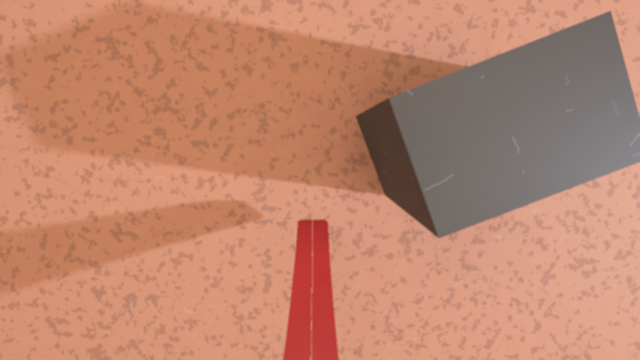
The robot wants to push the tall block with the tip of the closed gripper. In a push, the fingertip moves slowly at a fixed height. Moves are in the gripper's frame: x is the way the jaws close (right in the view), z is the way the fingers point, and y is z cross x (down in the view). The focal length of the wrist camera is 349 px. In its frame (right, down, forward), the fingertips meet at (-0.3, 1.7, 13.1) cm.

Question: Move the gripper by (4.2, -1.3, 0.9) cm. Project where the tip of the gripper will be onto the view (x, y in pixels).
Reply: (426, 185)

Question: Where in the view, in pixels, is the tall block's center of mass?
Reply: (462, 131)

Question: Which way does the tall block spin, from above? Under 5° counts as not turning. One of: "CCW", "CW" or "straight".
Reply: CCW

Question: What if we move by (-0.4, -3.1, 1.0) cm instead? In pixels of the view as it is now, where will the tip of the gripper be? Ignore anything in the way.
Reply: (302, 142)

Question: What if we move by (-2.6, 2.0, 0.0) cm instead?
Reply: (250, 255)
